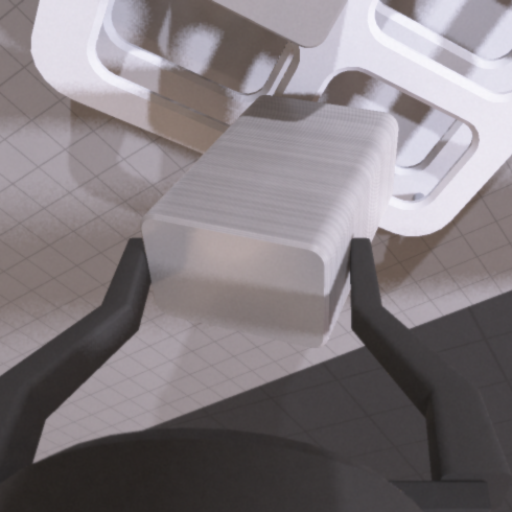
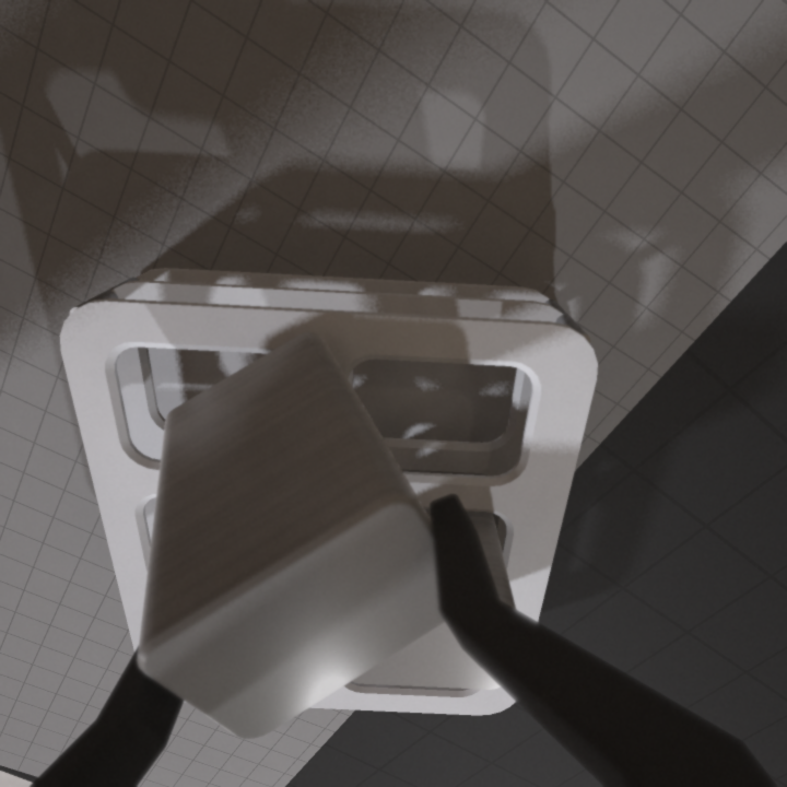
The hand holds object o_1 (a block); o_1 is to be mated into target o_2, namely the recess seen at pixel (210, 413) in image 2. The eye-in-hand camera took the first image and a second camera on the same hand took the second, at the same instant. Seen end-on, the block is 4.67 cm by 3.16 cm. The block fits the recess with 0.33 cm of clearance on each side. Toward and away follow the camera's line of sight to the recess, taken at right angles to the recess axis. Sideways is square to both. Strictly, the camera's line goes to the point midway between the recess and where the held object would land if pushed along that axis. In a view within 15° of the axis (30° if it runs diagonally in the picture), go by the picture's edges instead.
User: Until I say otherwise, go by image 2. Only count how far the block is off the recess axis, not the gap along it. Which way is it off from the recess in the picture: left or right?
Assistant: Right
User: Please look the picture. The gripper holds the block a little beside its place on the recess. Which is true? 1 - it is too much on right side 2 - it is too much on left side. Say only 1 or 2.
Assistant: 1
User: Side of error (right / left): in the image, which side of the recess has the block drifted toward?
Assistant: Right
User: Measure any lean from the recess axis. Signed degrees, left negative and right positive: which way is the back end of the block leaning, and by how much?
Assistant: +16°
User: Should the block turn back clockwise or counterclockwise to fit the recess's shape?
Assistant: clockwise
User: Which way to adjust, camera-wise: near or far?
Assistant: Far.
